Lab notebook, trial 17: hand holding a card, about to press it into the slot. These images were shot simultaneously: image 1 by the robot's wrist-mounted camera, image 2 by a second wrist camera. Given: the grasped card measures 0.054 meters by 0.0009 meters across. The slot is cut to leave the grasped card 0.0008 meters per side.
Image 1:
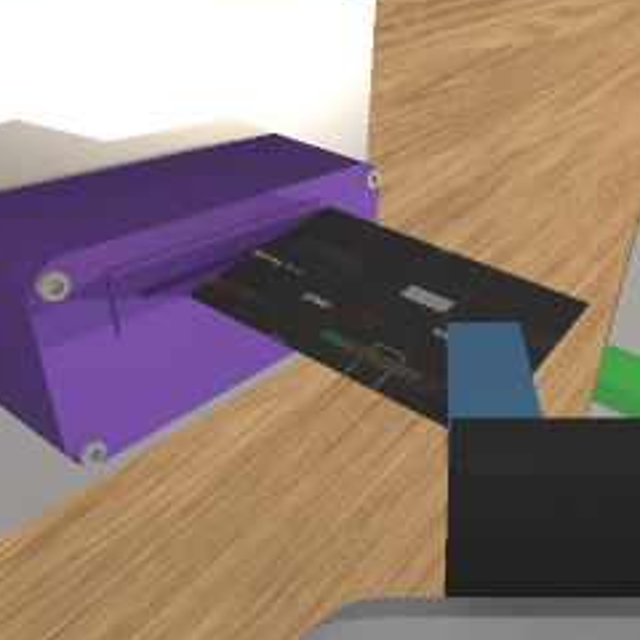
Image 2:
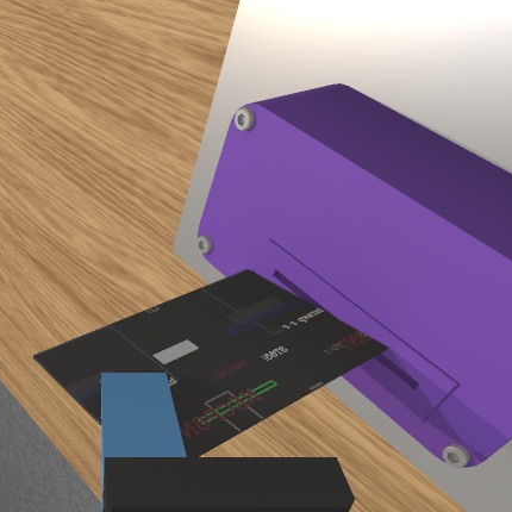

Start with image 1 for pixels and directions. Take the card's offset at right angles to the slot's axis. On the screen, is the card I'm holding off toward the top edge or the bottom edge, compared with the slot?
top
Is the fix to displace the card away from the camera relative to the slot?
No
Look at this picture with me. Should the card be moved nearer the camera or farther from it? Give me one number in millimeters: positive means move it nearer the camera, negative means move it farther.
+8.9 mm
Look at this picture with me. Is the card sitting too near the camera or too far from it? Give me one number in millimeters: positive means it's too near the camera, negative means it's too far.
-8.9 mm
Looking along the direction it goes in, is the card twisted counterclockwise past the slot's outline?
Yes.
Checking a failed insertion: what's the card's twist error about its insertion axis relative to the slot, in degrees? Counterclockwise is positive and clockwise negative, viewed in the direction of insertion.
11°
